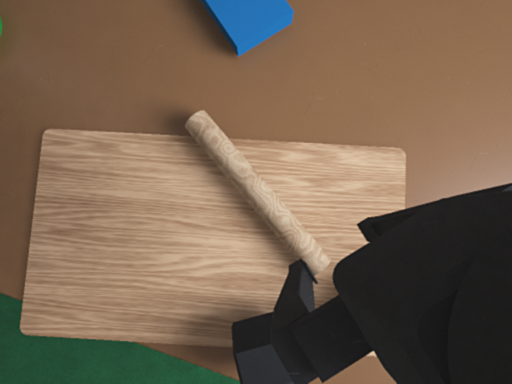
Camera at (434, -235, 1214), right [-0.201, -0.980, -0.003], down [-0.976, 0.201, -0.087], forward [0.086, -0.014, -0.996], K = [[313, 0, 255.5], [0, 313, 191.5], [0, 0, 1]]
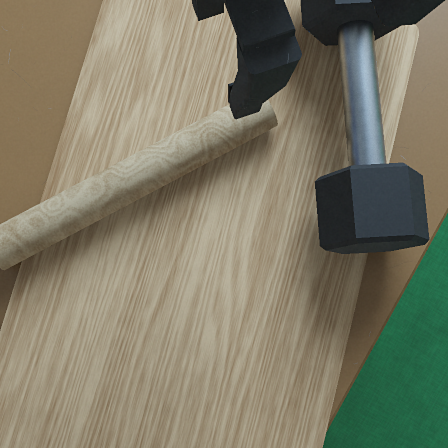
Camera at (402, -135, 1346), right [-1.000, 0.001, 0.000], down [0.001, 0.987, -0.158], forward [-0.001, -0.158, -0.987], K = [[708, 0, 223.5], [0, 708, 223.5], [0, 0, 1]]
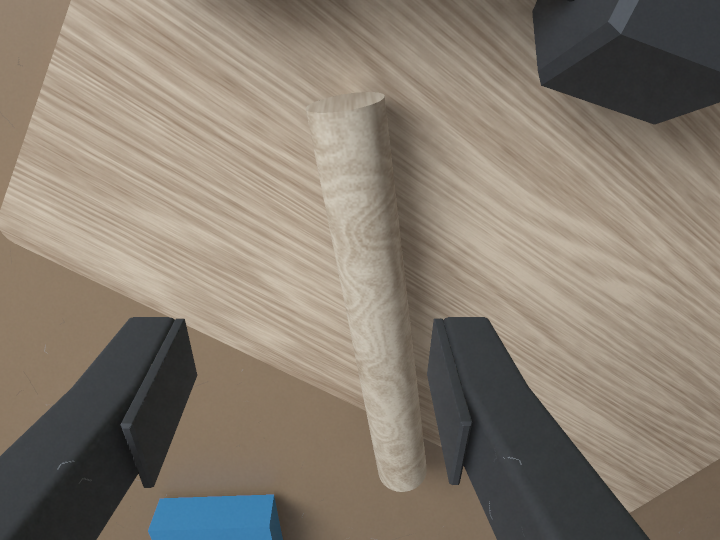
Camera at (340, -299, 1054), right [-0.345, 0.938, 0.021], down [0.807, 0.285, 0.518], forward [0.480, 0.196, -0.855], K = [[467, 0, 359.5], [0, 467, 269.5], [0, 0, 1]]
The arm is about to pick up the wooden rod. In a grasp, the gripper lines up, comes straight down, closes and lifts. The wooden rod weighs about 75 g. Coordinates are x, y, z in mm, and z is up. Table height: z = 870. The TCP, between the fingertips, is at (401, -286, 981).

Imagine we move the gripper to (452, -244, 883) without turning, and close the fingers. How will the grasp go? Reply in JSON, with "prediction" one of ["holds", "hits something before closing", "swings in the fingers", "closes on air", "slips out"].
{"prediction": "holds"}

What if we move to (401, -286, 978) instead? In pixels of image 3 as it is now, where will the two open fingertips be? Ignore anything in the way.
(194, 337) and (425, 336)

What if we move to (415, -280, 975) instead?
(213, 378) and (421, 377)

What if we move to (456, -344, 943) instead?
(4, 347) and (164, 347)

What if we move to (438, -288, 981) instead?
(155, 458) and (356, 456)
